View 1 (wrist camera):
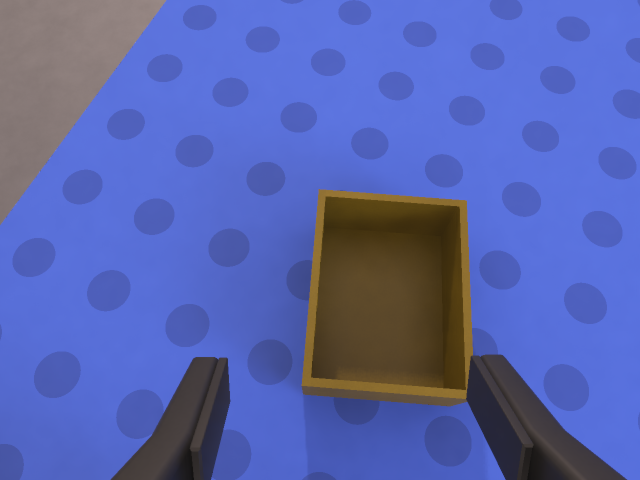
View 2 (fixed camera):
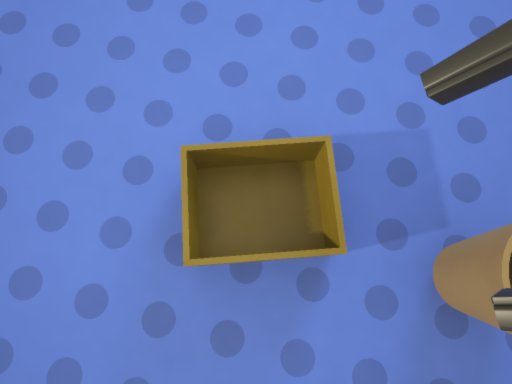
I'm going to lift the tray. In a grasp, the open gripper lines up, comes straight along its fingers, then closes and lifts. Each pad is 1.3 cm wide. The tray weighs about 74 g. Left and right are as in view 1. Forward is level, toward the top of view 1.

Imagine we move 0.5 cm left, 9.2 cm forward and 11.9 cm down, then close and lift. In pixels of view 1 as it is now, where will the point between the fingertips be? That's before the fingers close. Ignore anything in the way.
(320, 232)

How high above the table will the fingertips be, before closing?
3.1 cm

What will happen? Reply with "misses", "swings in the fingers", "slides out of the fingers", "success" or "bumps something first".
success

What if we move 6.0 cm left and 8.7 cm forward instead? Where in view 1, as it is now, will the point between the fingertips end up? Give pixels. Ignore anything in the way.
(157, 101)
